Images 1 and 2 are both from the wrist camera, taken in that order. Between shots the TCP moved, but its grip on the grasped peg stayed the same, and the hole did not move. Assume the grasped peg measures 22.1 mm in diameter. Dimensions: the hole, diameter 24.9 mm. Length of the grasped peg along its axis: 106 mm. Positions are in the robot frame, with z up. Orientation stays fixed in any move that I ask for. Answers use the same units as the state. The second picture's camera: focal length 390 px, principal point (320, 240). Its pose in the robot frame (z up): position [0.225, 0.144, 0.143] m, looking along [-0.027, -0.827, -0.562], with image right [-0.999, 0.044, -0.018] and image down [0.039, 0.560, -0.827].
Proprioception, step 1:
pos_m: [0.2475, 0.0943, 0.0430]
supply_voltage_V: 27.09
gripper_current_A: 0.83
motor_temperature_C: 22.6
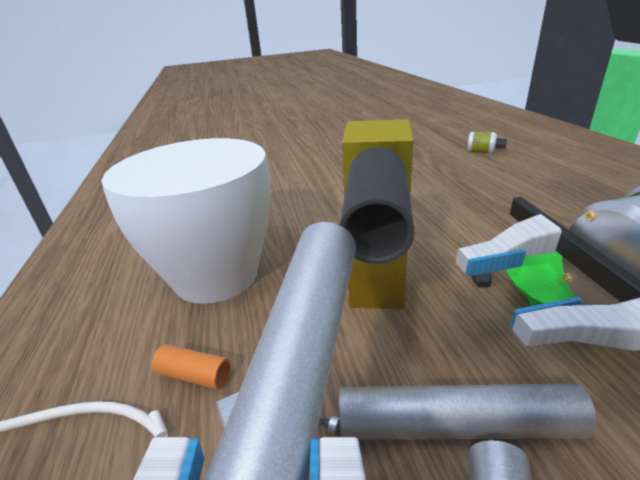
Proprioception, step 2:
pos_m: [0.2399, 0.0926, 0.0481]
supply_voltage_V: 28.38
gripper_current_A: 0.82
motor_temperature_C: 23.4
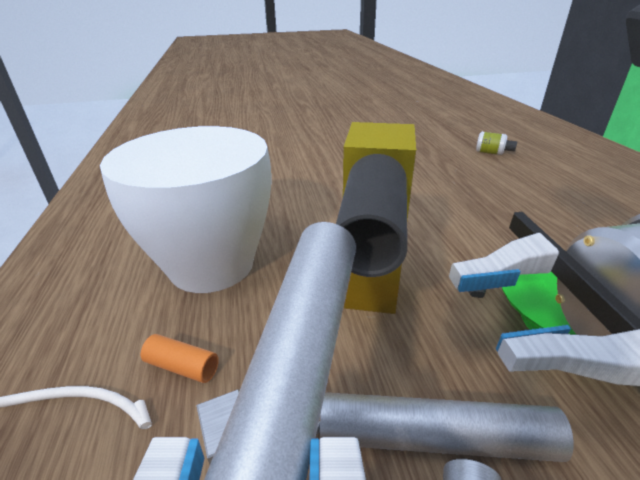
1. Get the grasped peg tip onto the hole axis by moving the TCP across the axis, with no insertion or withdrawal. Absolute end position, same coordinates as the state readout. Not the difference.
[0.2244, 0.0960, 0.0472]
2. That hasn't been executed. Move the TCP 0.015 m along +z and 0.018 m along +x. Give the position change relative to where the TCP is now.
[0.0180, 0.0000, 0.0150]
